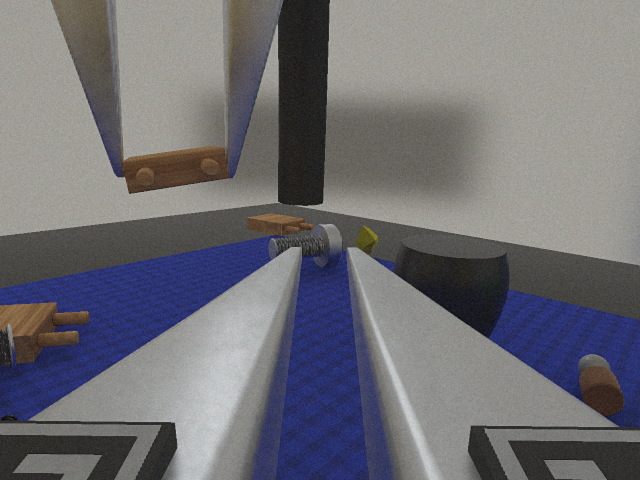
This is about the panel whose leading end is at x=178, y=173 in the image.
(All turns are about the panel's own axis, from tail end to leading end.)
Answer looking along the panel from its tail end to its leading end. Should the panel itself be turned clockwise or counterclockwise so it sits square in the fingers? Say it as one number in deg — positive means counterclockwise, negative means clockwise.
9
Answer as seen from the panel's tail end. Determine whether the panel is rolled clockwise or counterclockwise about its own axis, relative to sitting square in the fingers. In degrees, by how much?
Clockwise, 9°
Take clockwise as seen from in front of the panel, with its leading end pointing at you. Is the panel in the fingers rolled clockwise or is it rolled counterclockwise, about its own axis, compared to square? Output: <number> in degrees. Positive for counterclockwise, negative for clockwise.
9
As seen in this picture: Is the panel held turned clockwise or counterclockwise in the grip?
Counterclockwise
